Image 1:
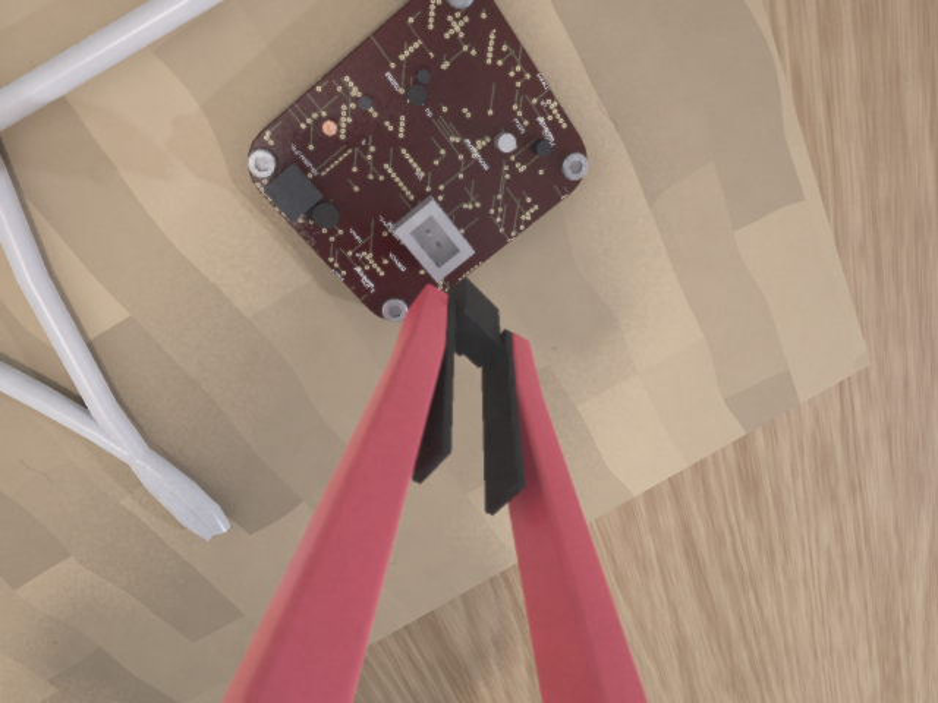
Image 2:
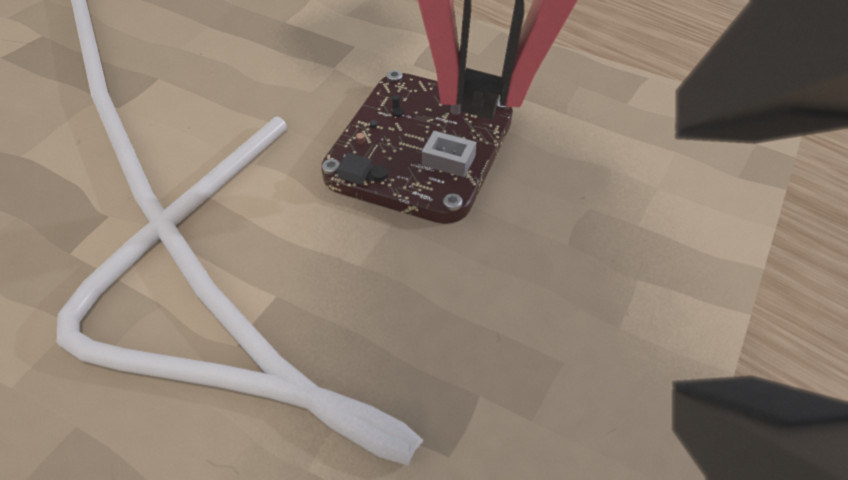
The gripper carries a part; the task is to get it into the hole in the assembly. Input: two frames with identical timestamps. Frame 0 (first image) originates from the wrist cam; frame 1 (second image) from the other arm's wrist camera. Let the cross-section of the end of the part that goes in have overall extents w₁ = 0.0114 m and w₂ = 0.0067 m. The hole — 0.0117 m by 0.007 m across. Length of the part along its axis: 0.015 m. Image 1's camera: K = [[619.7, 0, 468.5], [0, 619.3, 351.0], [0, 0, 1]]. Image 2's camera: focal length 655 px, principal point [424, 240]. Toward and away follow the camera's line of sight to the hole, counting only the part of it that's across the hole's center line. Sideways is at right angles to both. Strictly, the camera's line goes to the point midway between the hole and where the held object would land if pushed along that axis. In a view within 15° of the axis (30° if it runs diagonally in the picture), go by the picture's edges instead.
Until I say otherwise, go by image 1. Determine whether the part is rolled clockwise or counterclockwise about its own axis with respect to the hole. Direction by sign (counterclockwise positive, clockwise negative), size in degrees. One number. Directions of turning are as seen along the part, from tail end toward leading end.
4
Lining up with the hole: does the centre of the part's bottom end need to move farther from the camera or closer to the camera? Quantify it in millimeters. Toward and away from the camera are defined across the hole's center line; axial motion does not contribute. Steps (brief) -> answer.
Image 1: leading end at [471, 300], hole at [435, 242]
Image 2: leading end at [478, 108], hole at [449, 146]
Let g be the gap along the axis, d the offset away from image 1's camera, and s the offset to the right in image 1
s ≈ 1.9 mm
In image 1 it looks 15.0 mm out along the axis: 0.25 g + 0.97 d - 0.02 s = 15.0
In image 2 it looks 13.4 mm out along the axis: 0.74 g - 0.36 d + 0.57 s = 13.4
Solving: g = 21.5 mm, d = 10.0 mm
Answer: closer, 10.0 mm
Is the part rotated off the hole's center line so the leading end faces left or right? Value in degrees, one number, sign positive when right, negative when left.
13
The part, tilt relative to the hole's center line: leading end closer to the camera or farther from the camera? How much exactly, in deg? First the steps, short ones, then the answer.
Leading end at [471, 300]
10 mm back along its center line: [471, 326]
If it were straight, that would be at [478, 315]
The difference has a component of 7.4 px farther from the camera
At about 4.38 px/mm, that's 7.4 / 4.38 = 1.7 mm
Its tail end leans asin(1.7 / 10) = 10° that way, so its leading end points closer to the camera
Answer: closer, 10 degrees
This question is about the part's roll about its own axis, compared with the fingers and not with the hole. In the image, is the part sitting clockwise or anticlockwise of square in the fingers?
clockwise
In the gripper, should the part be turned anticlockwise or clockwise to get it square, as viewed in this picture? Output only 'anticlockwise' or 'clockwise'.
anticlockwise
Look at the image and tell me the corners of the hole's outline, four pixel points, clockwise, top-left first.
[409, 233], [431, 215], [460, 251], [438, 268]
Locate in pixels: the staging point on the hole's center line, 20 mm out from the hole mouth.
[444, 263]
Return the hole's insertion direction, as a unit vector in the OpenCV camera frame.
[-0.15, -0.39, 0.91]
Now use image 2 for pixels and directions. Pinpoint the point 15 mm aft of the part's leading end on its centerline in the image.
[482, 81]
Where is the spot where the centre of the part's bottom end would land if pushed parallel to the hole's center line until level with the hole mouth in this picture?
[474, 154]
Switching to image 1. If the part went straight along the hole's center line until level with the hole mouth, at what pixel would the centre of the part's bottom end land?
[458, 274]
